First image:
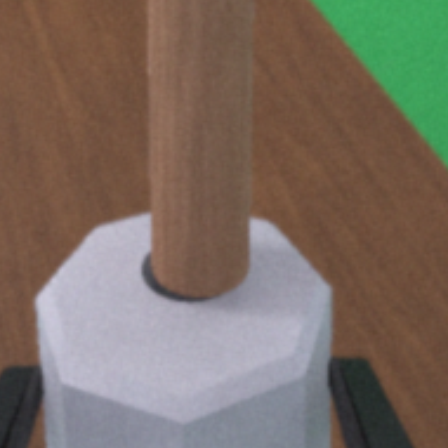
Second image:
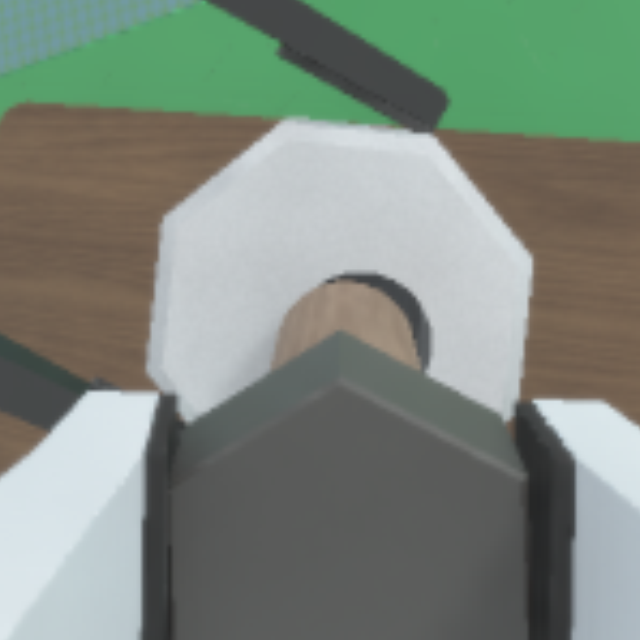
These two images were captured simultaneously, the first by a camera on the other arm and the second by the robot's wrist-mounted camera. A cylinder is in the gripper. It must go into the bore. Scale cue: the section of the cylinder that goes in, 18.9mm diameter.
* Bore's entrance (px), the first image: (191, 266)
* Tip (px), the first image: (200, 262)
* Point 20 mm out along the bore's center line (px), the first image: (188, 171)
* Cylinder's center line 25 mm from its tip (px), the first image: (200, 141)
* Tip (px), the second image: (344, 350)
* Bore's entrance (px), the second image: (361, 343)
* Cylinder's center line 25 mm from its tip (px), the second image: (345, 387)
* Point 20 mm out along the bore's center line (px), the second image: (363, 366)
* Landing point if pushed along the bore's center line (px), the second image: (344, 348)
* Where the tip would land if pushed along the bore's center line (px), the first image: (200, 271)
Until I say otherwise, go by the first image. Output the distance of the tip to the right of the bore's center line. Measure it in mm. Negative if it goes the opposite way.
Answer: 2
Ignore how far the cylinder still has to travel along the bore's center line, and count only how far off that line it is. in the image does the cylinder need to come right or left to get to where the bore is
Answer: left
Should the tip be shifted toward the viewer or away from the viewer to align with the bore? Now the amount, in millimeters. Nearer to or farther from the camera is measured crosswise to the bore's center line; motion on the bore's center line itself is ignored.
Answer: 2 mm away
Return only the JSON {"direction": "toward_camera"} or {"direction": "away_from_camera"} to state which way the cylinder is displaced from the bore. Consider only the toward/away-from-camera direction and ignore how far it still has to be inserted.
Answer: {"direction": "toward_camera"}
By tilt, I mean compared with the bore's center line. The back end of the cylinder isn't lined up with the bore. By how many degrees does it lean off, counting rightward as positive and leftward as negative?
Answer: +2°
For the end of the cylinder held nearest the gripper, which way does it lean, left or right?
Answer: right
